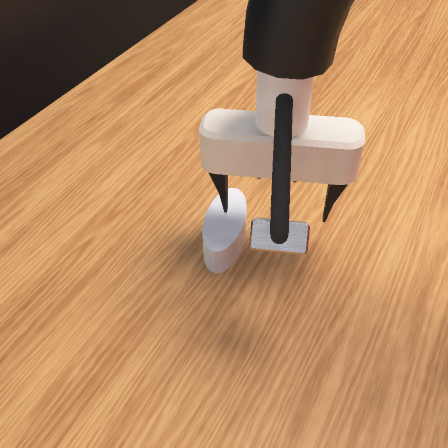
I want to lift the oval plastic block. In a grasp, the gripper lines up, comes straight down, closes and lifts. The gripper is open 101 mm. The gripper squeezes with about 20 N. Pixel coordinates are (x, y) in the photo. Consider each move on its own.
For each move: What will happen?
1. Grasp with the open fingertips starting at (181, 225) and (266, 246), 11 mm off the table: It's held firmly, and lifts cleanly.
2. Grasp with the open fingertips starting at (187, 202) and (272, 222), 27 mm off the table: It's held firmly, and lifts cleanly.
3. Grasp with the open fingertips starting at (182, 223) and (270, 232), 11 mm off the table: It's held firmly, and lifts cleanly.
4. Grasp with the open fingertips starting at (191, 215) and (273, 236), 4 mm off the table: It's held firmly, and lifts cleanly.
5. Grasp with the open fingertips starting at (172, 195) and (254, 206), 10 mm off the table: It slips out as the fingers close.
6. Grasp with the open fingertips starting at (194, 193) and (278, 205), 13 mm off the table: A finger catches its edge, and pushes it aside.
